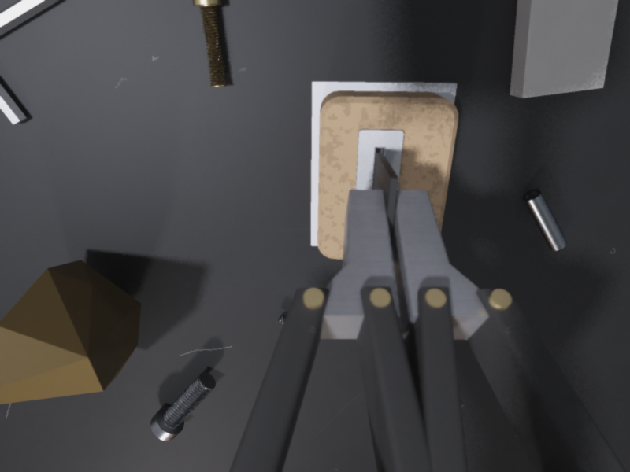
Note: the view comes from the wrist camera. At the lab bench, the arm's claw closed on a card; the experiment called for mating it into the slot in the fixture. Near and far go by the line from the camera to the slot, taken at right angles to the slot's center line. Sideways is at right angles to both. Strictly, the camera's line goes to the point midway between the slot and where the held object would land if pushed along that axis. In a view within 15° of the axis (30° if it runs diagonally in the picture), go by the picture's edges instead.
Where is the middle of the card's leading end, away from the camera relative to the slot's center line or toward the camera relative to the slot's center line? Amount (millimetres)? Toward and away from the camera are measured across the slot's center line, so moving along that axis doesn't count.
toward, 1.0 mm
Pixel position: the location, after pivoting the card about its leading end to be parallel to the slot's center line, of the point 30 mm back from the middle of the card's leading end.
[388, 223]
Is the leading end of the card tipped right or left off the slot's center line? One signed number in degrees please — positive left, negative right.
1.1
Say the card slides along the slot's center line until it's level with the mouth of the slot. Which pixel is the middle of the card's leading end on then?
[374, 181]
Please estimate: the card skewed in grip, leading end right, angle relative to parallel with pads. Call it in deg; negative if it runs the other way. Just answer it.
2.5
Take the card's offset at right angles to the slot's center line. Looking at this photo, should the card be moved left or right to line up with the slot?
It should be moved right.
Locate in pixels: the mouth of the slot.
[377, 182]
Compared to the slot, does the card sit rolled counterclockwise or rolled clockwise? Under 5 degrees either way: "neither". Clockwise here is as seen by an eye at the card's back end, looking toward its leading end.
neither
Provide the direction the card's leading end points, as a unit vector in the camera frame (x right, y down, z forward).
[0.02, -0.39, 0.92]
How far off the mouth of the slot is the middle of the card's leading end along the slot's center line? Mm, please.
7.3 mm
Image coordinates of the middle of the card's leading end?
[376, 187]
